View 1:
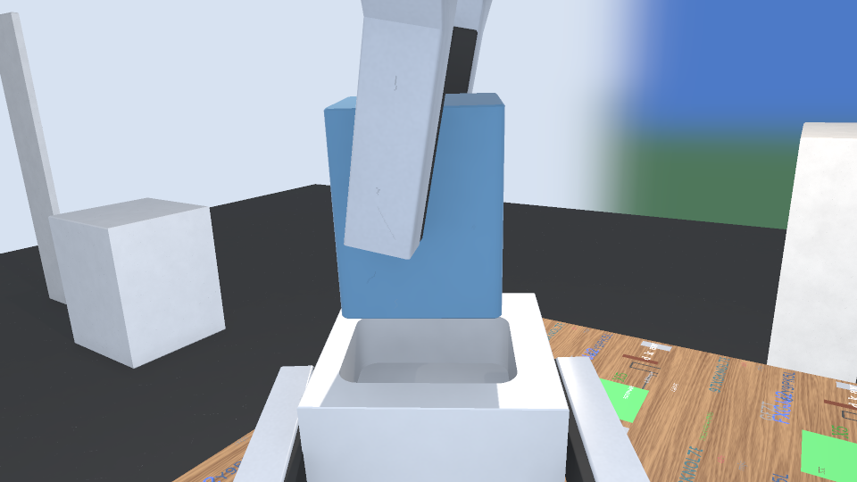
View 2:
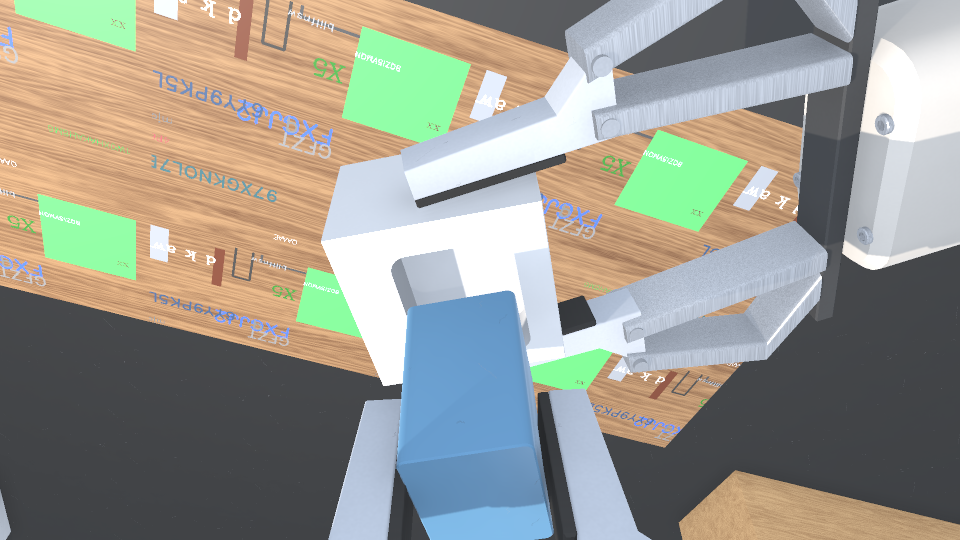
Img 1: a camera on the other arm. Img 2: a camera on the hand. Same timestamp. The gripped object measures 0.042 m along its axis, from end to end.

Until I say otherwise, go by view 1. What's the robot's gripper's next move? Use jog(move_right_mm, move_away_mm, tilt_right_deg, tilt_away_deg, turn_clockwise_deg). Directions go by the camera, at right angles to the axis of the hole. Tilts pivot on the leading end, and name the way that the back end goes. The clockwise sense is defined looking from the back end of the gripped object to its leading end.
jog(0.9, 1.7, 0, 0, 0)
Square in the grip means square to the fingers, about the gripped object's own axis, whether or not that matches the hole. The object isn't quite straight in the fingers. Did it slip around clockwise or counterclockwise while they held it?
It slipped around counterclockwise, 9 degrees.
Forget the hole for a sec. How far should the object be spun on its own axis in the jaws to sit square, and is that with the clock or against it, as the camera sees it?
9 degrees with the clock
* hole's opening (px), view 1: (430, 345)
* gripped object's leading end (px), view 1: (424, 293)
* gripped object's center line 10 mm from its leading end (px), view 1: (422, 251)
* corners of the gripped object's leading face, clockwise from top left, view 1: (360, 272), (495, 271), (502, 319), (340, 319)
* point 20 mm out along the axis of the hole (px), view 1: (427, 266)
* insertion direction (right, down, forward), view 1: [0.03, 0.94, 0.34]
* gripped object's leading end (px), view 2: (473, 347)
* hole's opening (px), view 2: (464, 307)
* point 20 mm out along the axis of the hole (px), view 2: (466, 363)
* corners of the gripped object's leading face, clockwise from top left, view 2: (405, 306), (513, 288), (533, 382), (438, 397)
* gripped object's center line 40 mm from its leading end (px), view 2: (479, 493)
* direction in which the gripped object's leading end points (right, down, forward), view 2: [-0.04, -0.63, 0.78]
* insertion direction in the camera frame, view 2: [-0.04, -0.63, 0.78]
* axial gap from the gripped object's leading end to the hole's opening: 14.3 mm
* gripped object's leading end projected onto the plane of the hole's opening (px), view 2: (471, 308)
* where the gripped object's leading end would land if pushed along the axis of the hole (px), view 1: (426, 349)
